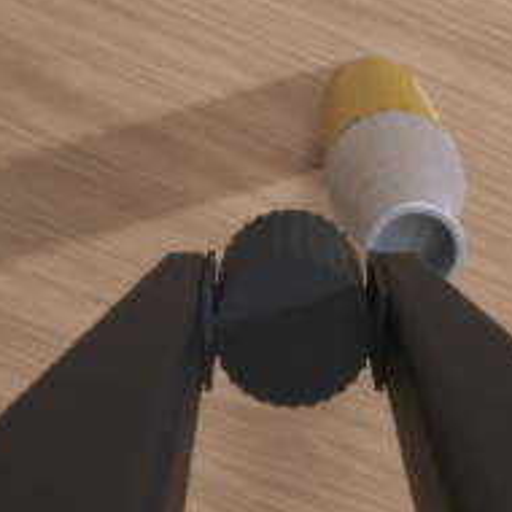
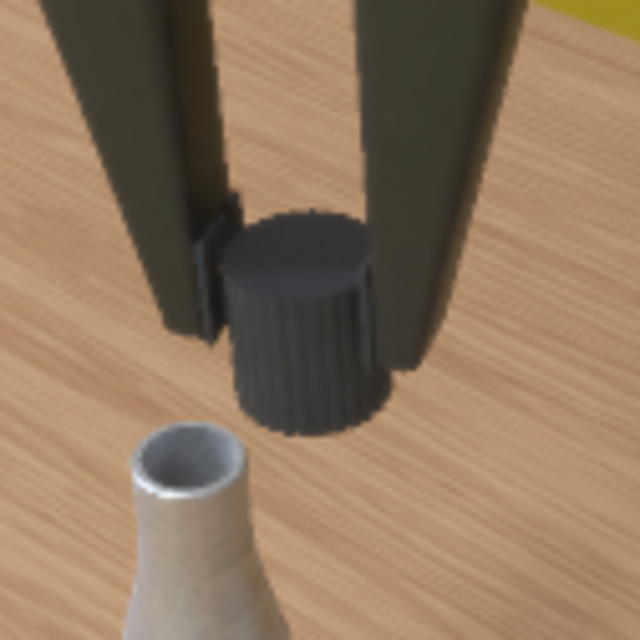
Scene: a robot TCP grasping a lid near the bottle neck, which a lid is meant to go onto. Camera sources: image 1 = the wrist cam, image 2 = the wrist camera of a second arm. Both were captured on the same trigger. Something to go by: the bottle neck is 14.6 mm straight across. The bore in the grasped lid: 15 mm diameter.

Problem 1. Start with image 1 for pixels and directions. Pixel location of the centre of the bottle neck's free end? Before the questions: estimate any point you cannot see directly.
(415, 252)
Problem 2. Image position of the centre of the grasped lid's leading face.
(290, 276)
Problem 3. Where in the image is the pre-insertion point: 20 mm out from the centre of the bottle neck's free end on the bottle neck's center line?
(430, 300)
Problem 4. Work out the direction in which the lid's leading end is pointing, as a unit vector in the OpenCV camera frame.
[0.00, -0.30, 0.95]
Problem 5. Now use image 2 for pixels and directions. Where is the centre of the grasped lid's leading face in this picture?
(314, 387)
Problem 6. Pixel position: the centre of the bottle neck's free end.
(188, 457)
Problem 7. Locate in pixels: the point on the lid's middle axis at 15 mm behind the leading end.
(305, 282)
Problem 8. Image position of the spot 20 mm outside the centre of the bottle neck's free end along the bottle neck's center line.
(177, 329)
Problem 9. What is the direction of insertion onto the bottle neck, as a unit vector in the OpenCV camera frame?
[0.06, 0.84, 0.53]
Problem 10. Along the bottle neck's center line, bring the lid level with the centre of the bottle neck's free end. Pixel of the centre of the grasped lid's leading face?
(319, 497)
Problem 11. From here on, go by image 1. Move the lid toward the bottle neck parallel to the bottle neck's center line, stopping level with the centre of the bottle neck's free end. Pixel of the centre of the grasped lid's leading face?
(292, 237)
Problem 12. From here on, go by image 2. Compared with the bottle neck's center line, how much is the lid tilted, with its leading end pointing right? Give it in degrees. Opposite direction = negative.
1
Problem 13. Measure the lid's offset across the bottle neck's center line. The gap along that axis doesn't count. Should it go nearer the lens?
No
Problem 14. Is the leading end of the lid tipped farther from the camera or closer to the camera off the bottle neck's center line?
closer
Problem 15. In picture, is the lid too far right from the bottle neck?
Yes
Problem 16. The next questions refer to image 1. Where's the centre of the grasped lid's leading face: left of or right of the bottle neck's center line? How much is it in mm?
left, 17 mm
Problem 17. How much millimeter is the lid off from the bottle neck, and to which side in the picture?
17 mm to the left
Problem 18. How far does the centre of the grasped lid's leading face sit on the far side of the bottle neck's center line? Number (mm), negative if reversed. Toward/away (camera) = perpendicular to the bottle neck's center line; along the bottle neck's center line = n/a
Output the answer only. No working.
-5
